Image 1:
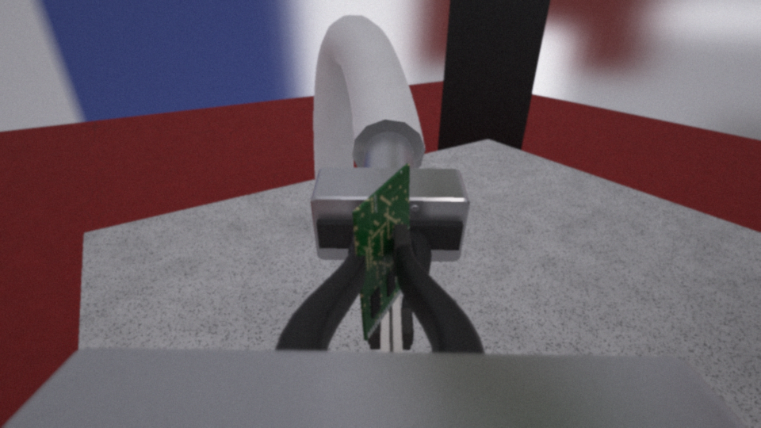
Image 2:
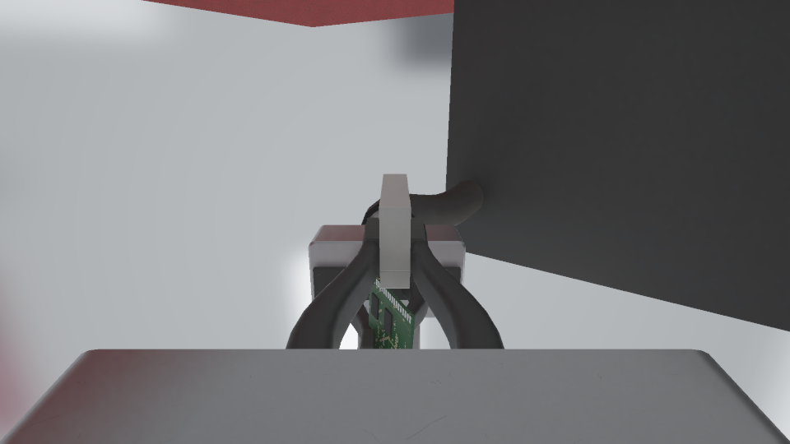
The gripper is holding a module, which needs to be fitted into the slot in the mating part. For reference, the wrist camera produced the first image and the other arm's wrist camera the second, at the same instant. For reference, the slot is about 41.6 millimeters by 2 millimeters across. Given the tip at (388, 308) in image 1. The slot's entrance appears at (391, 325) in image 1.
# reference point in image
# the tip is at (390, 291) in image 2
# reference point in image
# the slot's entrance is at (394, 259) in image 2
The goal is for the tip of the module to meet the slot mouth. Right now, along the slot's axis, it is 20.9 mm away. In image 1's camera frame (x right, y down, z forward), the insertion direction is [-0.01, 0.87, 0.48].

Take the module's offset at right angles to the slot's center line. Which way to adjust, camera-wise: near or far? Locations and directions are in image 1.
Far.

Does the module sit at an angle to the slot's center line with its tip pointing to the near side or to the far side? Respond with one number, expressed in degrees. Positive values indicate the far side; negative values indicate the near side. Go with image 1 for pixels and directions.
4

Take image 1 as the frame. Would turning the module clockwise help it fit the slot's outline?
No.

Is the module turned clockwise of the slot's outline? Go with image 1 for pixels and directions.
Yes.

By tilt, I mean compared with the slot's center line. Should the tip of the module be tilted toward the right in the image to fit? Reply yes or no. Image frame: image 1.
no

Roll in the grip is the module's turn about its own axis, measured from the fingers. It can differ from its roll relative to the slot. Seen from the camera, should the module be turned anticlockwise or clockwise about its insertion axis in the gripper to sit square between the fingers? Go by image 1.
Anticlockwise

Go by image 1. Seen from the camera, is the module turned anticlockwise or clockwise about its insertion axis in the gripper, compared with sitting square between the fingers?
Clockwise

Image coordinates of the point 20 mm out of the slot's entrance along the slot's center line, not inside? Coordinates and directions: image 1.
(392, 295)

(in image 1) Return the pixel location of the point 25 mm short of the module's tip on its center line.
(386, 268)

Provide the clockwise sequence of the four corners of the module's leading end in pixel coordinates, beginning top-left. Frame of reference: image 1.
(405, 281), (408, 282), (367, 341), (363, 339)

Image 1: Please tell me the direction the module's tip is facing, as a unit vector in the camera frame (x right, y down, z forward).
[0.03, 0.84, 0.55]

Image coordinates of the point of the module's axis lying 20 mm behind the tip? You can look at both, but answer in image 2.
(388, 326)

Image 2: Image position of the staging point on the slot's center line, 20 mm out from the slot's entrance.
(394, 300)

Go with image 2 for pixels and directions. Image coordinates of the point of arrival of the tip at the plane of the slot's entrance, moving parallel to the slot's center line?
(390, 249)

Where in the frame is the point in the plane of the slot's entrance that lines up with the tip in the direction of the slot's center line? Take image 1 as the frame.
(387, 340)

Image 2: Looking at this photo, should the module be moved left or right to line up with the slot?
It should be moved right.

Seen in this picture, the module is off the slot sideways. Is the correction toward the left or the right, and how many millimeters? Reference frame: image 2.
Toward the right, 2.0 mm

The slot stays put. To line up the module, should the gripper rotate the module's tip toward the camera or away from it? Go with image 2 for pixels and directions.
Rotate the tip 4° away from the camera.

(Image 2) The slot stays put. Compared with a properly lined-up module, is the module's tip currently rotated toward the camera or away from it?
The tip is rotated 4° toward the camera.

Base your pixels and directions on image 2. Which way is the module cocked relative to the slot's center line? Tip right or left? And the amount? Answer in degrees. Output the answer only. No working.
3° right
